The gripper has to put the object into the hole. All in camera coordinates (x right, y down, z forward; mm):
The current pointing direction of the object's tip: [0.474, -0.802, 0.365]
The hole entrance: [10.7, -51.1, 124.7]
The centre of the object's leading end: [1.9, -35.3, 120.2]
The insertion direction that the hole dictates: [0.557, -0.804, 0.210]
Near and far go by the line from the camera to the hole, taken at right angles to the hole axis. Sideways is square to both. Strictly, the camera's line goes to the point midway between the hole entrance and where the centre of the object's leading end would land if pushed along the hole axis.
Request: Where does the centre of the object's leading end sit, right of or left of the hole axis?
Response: Right
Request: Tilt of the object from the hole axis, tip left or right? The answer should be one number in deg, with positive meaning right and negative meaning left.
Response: -2.2
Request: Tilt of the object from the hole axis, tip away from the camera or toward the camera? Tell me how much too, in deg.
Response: Away, 9.8°
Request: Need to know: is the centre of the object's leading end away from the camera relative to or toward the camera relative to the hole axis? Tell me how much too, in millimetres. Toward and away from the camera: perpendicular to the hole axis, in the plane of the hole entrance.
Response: Toward, 0.9 mm
